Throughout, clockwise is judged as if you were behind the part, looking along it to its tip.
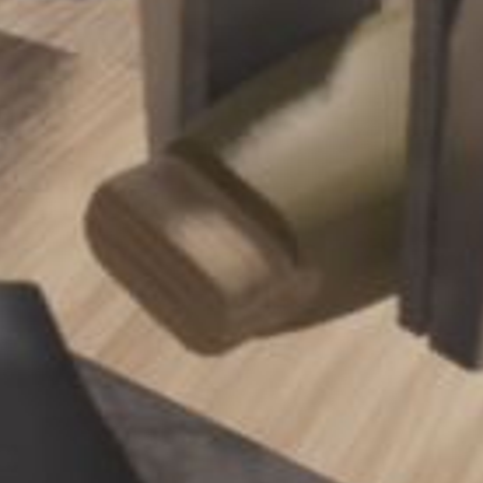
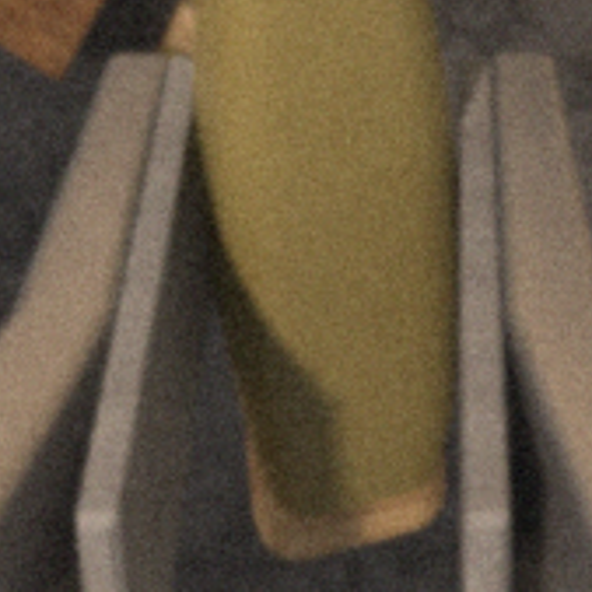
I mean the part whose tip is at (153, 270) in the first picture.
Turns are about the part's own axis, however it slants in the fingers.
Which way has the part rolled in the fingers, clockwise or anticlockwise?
Anticlockwise
